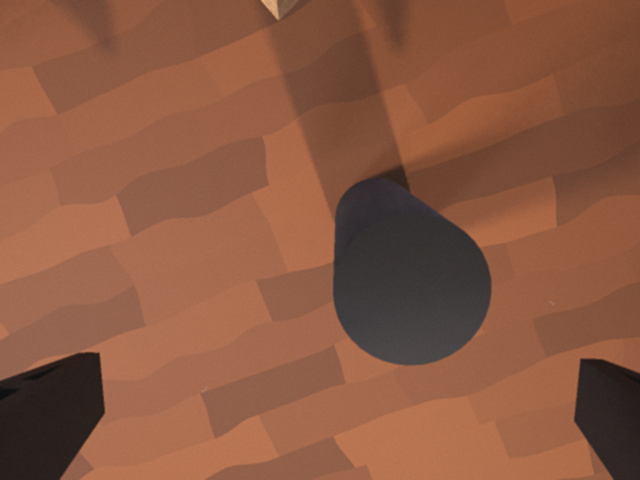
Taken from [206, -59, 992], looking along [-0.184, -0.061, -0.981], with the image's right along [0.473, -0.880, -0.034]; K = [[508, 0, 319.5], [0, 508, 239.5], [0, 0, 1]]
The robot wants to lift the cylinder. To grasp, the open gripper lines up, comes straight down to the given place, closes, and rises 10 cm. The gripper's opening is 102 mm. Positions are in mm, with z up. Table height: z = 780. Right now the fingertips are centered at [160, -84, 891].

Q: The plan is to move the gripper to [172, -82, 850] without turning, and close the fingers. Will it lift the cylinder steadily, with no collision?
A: Yes
